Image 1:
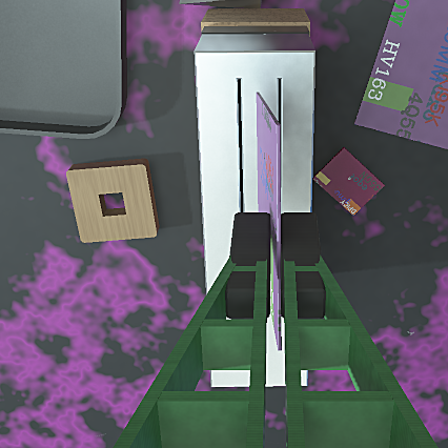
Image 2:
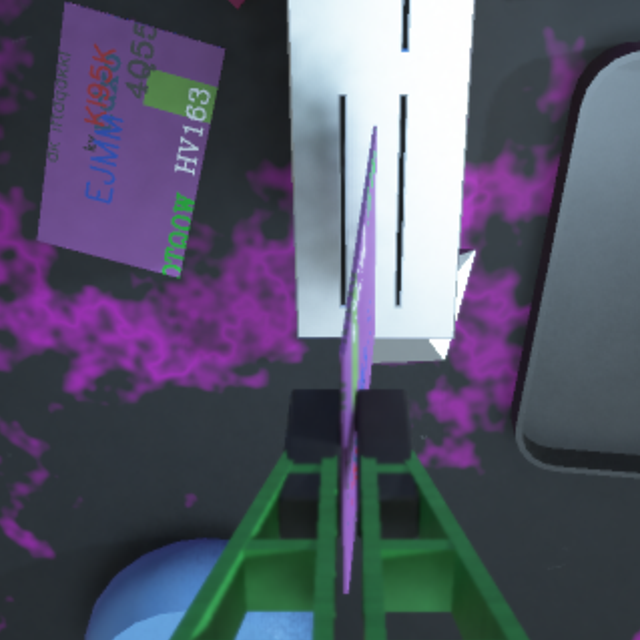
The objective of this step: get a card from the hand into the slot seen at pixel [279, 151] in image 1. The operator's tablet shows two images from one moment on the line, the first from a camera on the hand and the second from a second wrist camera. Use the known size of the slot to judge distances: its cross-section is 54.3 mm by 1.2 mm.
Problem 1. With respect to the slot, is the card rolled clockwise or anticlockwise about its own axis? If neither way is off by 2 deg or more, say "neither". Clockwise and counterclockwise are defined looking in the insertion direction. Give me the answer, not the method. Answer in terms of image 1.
neither
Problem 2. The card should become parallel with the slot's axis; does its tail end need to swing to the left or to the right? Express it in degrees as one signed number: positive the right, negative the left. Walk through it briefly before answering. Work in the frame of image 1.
Tip at (258, 170)
50 mm back along its center line: (268, 205)
If it were straight, that would be at (258, 230)
The difference has a component of 11.1 px to the right
At about 3.57 px/mm, that's 11.1 / 3.57 = 3.1 mm
Its tail end leans asin(3.1 / 50) = 4° that way, so its tip points to the left
So: -4
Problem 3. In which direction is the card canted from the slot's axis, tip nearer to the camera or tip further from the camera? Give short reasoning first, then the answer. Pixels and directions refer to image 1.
Tip at (258, 170)
50 mm back along its center line: (268, 205)
If it were straight, that would be at (258, 230)
The difference has a component of 23.3 px nearer to the camera
At about 3.28 px/mm, that's 23.3 / 3.28 = 7.1 mm
Its tail end leans asin(7.1 / 50) = 8° that way, so its tip points further from the camera
So: Further
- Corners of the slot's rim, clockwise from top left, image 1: (278, 82), (281, 82), (281, 215), (277, 215)
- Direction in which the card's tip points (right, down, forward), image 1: [-0.08, -0.29, 0.95]
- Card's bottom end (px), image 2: (374, 236)
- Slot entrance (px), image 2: (343, 207)
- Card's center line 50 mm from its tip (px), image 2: (359, 361)
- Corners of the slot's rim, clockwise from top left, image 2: (340, 101), (345, 101), (345, 301), (341, 301)
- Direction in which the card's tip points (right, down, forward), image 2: [0.08, -0.64, 0.77]
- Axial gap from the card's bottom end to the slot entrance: 21.2 mm
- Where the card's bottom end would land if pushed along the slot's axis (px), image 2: (374, 207)
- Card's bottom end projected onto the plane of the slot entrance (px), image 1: (258, 152)
